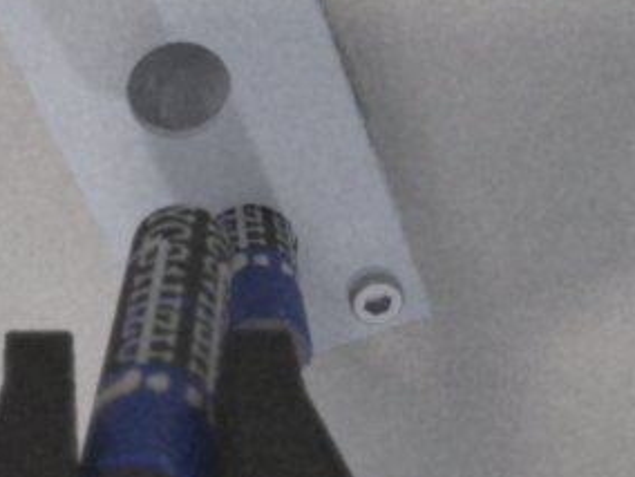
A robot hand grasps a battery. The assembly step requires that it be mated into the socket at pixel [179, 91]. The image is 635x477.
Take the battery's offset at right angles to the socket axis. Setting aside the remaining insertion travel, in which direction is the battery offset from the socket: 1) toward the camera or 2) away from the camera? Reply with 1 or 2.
2

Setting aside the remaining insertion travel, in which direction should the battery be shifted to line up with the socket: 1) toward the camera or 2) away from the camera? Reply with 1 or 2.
1

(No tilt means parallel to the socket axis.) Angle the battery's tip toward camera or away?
toward

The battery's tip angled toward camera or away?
away

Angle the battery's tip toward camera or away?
toward

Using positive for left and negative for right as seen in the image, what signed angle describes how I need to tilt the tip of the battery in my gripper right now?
6°
